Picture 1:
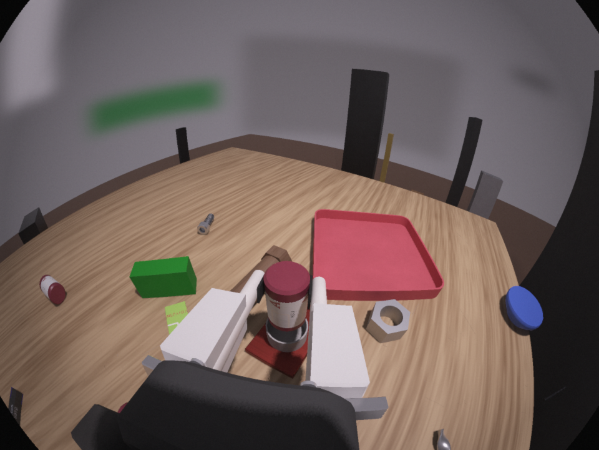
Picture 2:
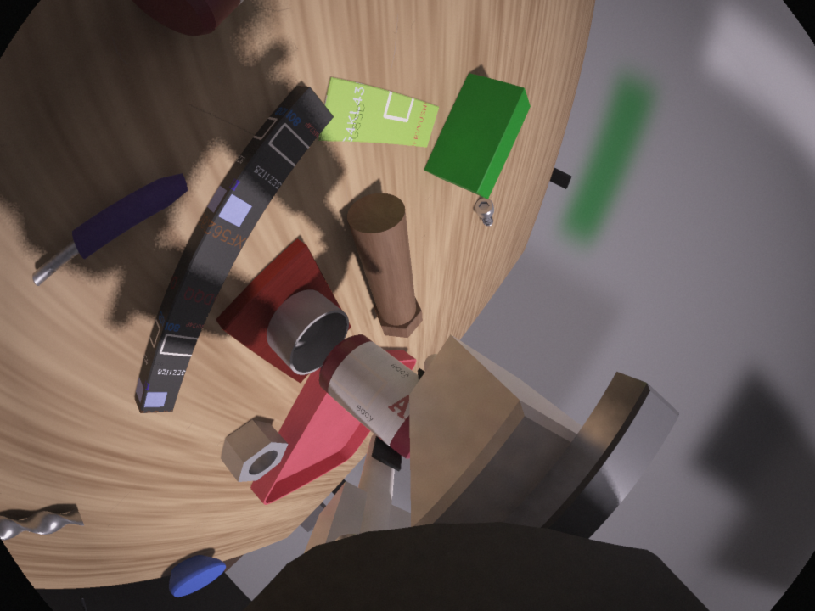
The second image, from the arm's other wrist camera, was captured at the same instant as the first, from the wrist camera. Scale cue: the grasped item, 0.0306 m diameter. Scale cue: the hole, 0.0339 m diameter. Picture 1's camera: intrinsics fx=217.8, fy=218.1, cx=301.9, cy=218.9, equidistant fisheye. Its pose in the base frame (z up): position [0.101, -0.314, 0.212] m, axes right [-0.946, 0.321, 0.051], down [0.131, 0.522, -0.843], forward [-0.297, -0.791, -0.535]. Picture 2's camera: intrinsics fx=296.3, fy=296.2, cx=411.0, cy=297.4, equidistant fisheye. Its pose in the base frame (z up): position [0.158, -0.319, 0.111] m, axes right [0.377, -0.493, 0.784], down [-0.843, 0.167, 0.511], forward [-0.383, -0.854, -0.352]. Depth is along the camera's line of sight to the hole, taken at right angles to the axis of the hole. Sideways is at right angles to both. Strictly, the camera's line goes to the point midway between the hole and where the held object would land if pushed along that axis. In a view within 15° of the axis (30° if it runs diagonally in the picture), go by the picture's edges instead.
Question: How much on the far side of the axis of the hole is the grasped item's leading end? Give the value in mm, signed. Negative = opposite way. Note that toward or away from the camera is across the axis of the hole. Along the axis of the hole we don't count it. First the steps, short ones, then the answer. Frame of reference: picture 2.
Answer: Picture 2: leading end at [341, 360], hole at [321, 343]
Picture 1: leading end at [287, 316], hole at [286, 325]
Let g be the gap along the axis, d the offset away from picture 2's camera, and s the offset downward in picture 2
s ≈ -0.5 mm
In picture 2 it looks 11.5 mm out along the axis: 0.87 g + 0.49 d = 11.5
In picture 1 it looks 7.3 mm out along the axis: 0.5 g + 0.77 d - 0.4 s = 7.3
Solving: g = 12.7 mm, d = 1.0 mm
Final answer: +1.0
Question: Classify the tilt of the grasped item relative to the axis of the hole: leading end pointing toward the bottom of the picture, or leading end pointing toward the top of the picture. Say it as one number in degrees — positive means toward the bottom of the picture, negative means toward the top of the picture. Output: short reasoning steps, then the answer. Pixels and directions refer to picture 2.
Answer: Leading end at [341, 360]
30 mm back along its center line: [392, 401]
If it were straight, that would be at [392, 402]
The difference has a component of 0.2 px toward the top of the picture
At about 2.38 px/mm, that's 0.2 / 2.38 = 0.1 mm
Its tail end leans asin(0.1 / 30) = 0° that way
Final answer: 0
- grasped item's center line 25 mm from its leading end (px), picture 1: [286, 298]
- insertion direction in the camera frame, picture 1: [-0.05, 0.84, 0.54]
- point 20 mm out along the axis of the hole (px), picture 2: [351, 370]
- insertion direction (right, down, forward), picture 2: [-0.78, -0.51, 0.35]
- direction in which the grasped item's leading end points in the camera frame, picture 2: [-0.79, -0.51, 0.35]
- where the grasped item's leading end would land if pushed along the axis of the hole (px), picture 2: [322, 343]
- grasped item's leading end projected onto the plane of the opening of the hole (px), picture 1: [287, 324]
